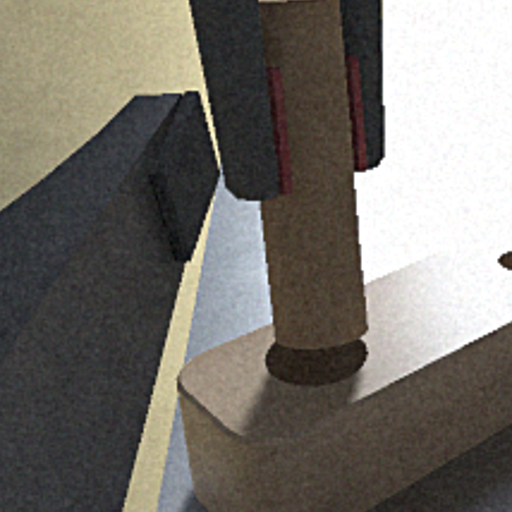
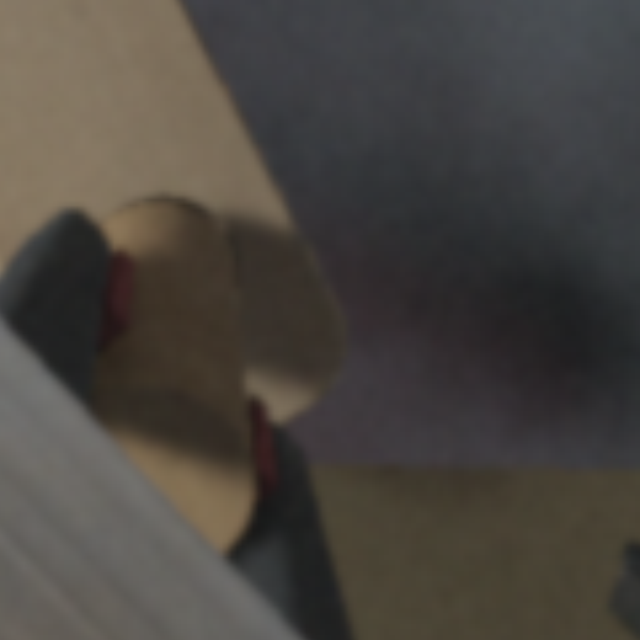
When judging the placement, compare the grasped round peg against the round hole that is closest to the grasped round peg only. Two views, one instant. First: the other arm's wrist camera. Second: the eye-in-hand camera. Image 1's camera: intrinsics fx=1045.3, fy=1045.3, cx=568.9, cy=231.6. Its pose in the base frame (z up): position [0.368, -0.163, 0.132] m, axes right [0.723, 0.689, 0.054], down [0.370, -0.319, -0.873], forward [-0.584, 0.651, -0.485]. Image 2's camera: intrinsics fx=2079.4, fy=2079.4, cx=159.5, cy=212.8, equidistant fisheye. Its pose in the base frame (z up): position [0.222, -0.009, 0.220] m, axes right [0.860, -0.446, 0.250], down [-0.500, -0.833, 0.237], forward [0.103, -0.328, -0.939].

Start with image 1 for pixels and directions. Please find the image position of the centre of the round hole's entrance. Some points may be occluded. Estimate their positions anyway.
(316, 355)

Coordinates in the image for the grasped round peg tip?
(321, 332)

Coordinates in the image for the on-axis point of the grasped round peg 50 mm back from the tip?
(292, 35)

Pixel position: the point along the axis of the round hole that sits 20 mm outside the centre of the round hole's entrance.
(309, 254)

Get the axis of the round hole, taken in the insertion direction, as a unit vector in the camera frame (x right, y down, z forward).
[-0.05, 0.87, 0.49]

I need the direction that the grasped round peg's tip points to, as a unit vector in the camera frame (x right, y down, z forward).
[0.03, 0.97, 0.25]

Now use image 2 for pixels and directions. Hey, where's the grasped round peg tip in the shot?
(159, 277)

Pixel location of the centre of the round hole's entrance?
(159, 278)

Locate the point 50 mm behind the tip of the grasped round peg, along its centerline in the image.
(149, 457)

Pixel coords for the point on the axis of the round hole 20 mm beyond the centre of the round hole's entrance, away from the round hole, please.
(213, 335)

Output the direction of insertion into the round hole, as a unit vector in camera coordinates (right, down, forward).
[-0.25, -0.24, 0.94]

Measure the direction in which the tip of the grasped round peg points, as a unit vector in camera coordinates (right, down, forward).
[0.01, -0.25, 0.97]

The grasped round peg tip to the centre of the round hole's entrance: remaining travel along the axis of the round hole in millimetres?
3.8 mm

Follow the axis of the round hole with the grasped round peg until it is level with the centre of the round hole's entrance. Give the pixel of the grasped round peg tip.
(149, 267)

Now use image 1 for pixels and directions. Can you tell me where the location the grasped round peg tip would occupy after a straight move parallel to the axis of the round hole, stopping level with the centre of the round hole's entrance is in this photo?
(323, 350)

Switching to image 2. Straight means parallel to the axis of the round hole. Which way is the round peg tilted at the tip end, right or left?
Right

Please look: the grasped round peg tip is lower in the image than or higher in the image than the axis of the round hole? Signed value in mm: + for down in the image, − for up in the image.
-1.2

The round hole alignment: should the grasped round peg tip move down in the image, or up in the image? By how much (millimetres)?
Down, 1.2 mm

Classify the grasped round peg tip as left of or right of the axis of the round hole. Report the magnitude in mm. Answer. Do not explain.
Left, 1.1 mm

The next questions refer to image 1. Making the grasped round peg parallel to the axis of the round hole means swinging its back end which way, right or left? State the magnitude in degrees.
Right, 1°

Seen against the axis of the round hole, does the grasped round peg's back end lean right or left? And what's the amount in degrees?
Left, 1°
